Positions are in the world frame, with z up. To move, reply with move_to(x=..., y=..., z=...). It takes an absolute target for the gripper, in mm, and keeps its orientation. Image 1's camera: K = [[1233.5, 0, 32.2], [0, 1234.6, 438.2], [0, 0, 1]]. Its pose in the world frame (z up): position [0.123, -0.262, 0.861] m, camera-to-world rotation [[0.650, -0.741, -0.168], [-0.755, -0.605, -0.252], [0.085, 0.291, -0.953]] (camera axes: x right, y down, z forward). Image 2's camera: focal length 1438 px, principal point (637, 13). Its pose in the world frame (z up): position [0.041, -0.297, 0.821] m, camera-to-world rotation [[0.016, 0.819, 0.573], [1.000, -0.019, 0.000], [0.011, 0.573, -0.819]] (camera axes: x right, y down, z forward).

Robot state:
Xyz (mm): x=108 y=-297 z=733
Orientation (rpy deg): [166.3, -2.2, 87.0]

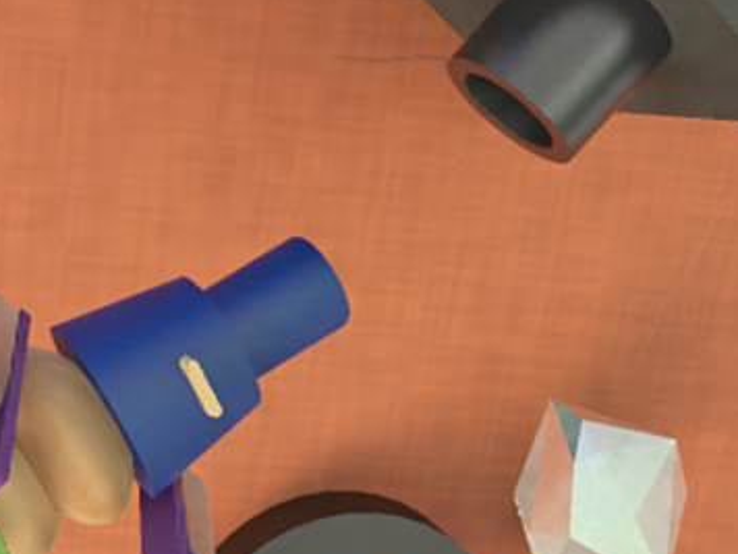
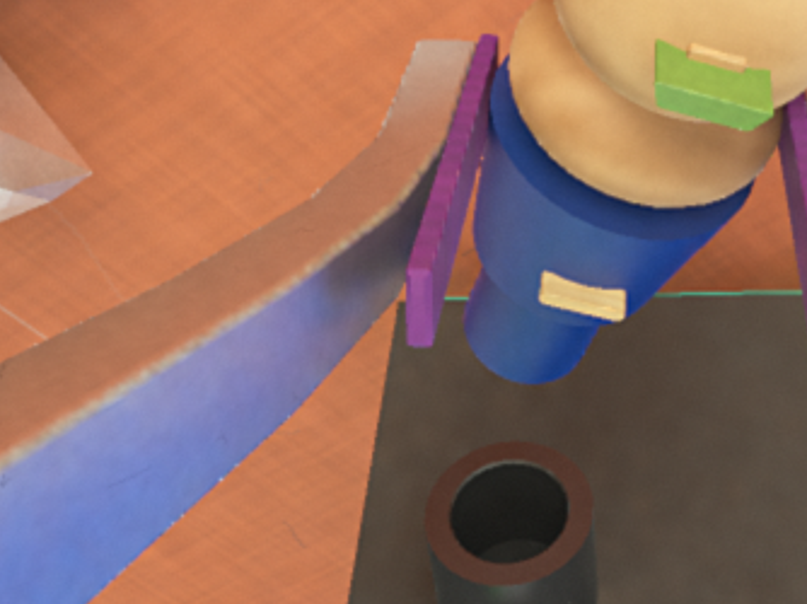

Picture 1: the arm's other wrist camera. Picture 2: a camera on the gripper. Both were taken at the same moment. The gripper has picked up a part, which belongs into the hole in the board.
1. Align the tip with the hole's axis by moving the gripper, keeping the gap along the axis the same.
move_to(x=108, y=-300, z=733)
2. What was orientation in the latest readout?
[166.3, -2.2, 87.0]
